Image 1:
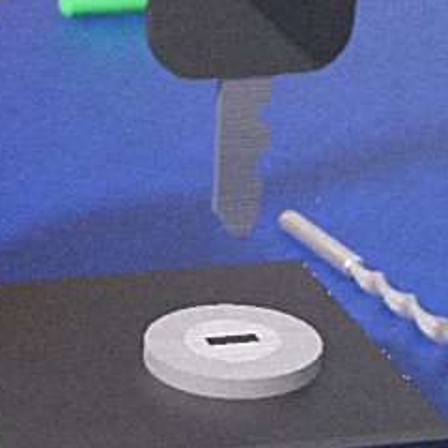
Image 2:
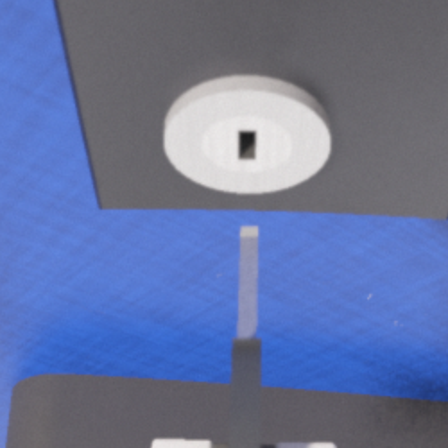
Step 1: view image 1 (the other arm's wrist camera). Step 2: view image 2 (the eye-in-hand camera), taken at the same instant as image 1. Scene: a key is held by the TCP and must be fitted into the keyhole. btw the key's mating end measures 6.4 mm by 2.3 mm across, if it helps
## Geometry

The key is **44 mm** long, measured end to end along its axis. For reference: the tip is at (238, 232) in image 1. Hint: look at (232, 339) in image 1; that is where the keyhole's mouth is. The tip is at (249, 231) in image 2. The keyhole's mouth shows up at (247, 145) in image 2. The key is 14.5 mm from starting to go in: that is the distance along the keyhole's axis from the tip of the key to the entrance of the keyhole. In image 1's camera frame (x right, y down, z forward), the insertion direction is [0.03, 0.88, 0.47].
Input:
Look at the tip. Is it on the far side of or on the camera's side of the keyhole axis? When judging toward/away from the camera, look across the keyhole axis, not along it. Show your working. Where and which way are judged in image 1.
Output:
Image 1: tip at (238, 232), keyhole at (232, 339)
Image 2: tip at (249, 231), keyhole at (247, 145)
Let g be the gap along the axis, d the offset away from image 1's camera, and s the offset to the right in image 1
s ≈ 0.0 mm
In image 1 it looks 13.4 mm out along the axis: 0.91 g + 0.42 d = 13.4
In image 2 it looks 0.6 mm across the axis (right is positive): 0.96 d - 0.29 s = 0.6
Solving: g = 14.4 mm, d = 0.6 mm
Final answer: Far side
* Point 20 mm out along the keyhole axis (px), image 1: (240, 191)
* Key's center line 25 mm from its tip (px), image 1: (249, 28)
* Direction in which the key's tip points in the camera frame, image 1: [0.03, 0.88, 0.47]
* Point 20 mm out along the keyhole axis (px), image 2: (243, 265)
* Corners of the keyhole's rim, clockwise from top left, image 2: (237, 129), (257, 129), (256, 160), (237, 159)
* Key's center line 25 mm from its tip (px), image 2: (245, 406)
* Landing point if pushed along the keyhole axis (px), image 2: (251, 145)
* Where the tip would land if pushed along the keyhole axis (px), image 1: (232, 337)
